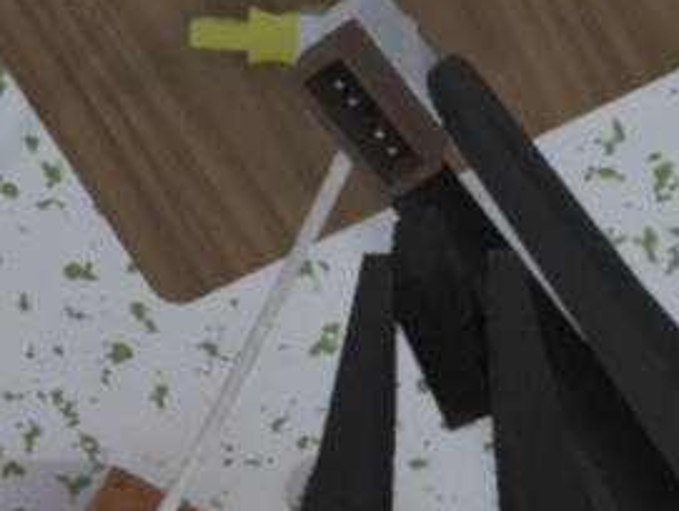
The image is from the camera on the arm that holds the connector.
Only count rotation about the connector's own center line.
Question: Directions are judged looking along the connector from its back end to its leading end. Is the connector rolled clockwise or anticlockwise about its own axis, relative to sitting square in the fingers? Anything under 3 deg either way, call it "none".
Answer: Anticlockwise

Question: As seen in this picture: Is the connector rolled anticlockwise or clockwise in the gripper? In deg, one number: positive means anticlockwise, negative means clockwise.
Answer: 21

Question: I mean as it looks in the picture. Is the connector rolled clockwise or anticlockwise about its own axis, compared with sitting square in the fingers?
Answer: Anticlockwise

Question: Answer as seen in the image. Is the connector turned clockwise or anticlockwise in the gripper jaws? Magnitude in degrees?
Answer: Anticlockwise, 21 deg
